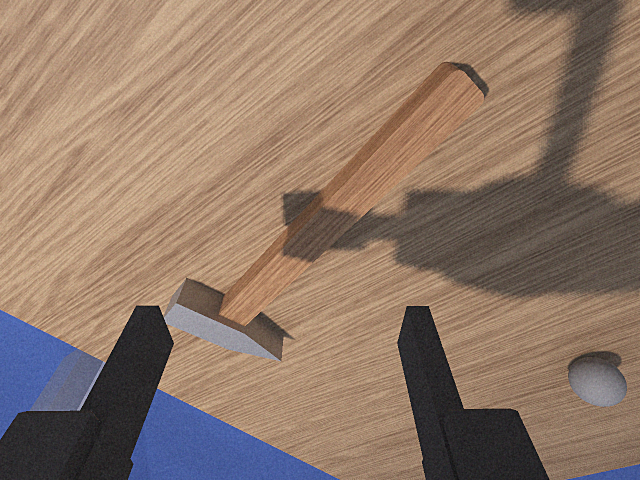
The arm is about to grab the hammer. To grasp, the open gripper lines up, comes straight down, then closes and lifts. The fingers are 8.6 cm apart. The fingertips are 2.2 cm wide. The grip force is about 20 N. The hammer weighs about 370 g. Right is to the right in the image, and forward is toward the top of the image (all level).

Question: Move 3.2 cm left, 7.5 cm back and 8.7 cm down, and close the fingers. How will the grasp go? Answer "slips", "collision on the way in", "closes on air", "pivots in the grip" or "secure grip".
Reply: collision on the way in

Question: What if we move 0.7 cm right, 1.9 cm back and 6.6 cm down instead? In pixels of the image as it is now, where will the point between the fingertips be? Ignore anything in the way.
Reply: (307, 250)

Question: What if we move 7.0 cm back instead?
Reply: (294, 415)
